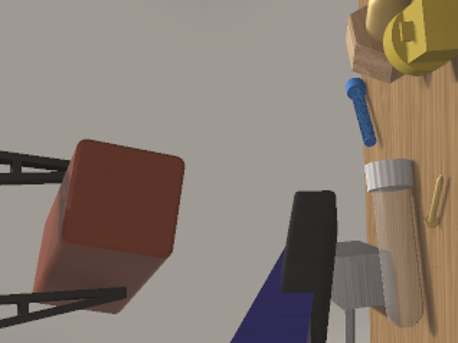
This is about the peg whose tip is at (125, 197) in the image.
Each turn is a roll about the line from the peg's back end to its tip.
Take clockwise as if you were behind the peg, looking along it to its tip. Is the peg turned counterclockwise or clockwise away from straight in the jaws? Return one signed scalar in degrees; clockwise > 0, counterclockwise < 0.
-13
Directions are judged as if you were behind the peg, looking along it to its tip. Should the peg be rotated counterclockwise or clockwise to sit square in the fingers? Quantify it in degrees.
Clockwise, 13°
